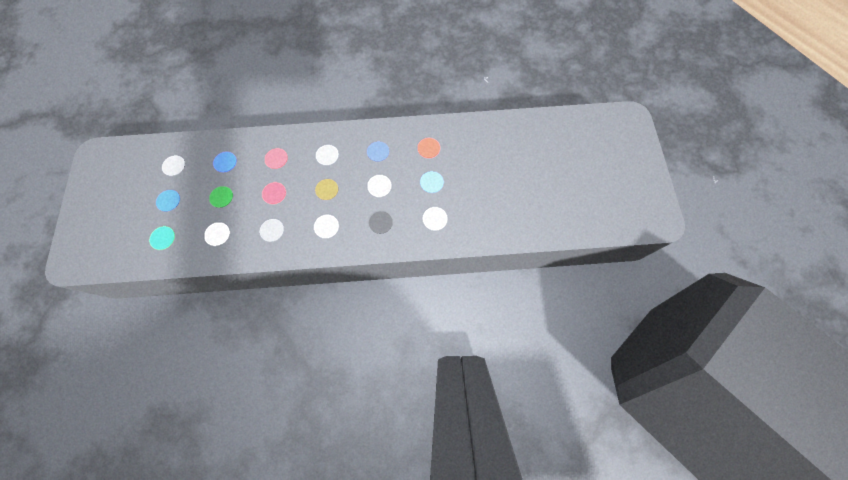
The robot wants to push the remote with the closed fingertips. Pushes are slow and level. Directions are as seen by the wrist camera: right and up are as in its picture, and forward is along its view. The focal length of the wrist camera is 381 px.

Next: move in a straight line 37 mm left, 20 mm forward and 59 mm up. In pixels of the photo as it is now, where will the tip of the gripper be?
(348, 177)

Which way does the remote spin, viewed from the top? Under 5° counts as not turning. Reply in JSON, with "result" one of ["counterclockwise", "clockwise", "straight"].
{"result": "straight"}
